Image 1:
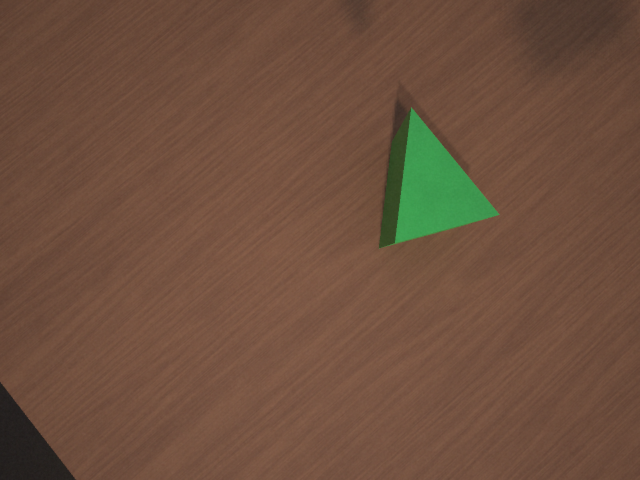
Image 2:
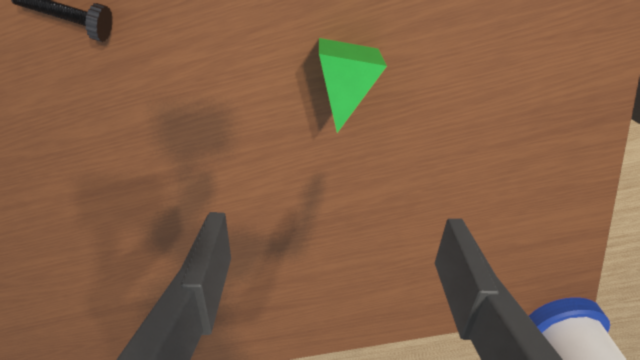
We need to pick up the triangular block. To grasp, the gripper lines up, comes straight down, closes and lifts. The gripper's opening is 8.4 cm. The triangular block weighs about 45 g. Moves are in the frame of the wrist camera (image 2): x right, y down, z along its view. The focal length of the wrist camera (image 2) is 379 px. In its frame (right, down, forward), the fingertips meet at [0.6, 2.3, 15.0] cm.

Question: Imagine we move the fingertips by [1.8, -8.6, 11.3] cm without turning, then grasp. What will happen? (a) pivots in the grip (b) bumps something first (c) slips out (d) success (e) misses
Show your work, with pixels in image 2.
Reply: Open fingertips: [294, 88] and [414, 92]
Their height above the table: 3.3 cm
Way in: clear.
The fingers overlap it by 1.0 cm from their tips.
Width at the pads: 3.4 cm
Once gripped, the pads press on it about 25° from head-on.
Weight: about 45 g
Center of mass: [345, 75], 0.6 cm horizontally from the middle of where it's gripped
The pads can hold that.
Answer: d
